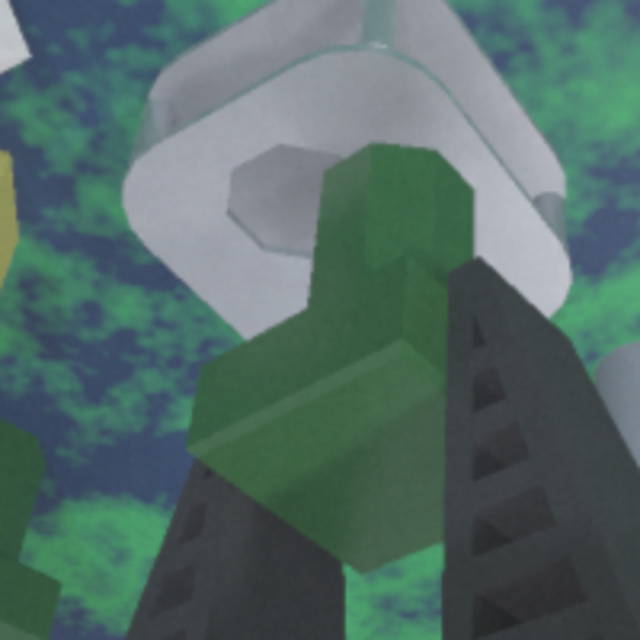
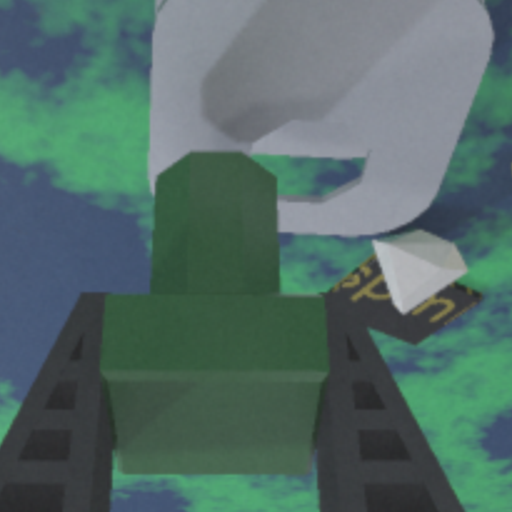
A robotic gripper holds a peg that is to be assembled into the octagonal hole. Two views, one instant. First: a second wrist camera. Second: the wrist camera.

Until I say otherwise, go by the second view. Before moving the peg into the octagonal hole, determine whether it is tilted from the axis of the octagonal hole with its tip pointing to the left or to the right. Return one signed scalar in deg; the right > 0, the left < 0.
0
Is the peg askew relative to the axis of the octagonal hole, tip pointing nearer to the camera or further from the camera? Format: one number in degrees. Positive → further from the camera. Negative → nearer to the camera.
0
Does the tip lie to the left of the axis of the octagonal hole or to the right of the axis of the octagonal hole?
left
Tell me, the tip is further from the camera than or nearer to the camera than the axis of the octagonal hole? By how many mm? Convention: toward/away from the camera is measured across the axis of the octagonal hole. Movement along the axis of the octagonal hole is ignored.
3.1 mm nearer
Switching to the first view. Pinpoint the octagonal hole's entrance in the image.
(300, 204)
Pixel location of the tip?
(395, 204)
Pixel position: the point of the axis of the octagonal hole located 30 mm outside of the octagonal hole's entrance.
(278, 362)
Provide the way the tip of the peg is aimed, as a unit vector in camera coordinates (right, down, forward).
[0.04, -0.74, 0.67]
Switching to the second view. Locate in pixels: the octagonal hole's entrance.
(308, 163)
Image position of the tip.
(216, 192)
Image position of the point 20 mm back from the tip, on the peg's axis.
(215, 290)
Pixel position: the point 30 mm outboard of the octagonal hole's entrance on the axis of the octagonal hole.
(316, 306)
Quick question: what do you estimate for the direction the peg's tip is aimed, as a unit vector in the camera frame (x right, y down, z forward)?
[0.01, -0.83, 0.56]
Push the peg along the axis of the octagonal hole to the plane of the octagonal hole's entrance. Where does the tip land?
(216, 154)
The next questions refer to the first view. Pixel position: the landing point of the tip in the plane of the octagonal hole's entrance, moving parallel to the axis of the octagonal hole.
(398, 162)
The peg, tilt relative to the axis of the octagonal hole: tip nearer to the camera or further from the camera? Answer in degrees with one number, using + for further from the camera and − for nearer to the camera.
0
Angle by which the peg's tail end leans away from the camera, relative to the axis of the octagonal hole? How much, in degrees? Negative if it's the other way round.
0
